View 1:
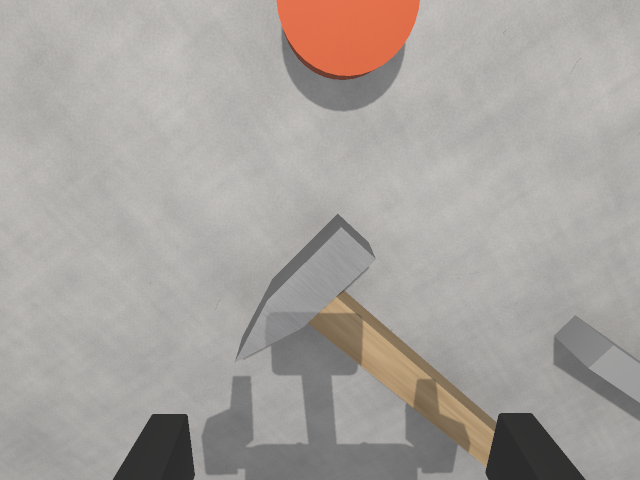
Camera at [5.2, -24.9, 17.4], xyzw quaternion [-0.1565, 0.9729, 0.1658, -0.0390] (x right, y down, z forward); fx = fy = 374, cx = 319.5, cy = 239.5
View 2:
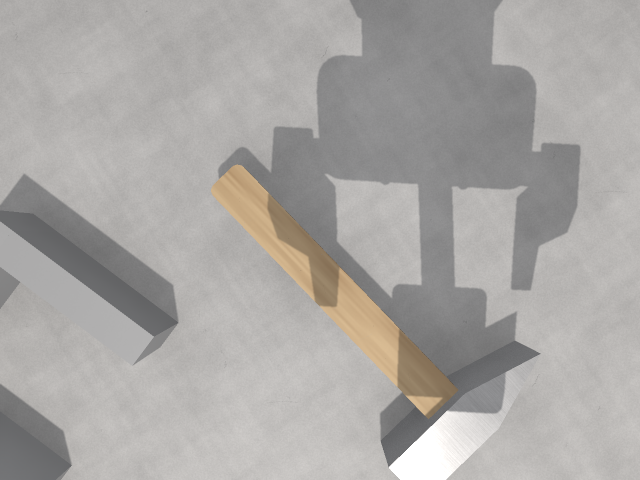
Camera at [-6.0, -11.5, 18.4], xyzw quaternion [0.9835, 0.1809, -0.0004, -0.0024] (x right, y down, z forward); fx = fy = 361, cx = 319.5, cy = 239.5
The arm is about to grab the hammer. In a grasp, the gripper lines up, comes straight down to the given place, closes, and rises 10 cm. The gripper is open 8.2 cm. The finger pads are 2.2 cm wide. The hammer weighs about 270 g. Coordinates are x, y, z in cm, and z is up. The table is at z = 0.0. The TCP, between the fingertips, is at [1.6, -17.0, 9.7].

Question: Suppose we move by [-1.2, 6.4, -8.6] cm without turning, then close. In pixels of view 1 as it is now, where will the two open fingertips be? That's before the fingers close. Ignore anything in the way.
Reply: [236, 401] and [386, 401]

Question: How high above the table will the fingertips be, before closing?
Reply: 1.1 cm

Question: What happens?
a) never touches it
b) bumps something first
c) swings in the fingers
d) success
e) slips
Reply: b

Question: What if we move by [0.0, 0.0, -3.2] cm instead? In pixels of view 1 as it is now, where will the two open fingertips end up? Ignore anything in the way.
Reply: [219, 367] and [450, 367]

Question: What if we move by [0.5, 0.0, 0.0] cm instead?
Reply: [172, 442] and [475, 440]

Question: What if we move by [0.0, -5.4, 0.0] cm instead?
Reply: [241, 273] and [598, 276]

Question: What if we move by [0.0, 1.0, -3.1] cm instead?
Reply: [211, 392] and [440, 392]

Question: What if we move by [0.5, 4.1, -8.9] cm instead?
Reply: [216, 357] and [372, 357]

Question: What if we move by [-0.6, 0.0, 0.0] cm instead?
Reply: [211, 450] and [509, 449]
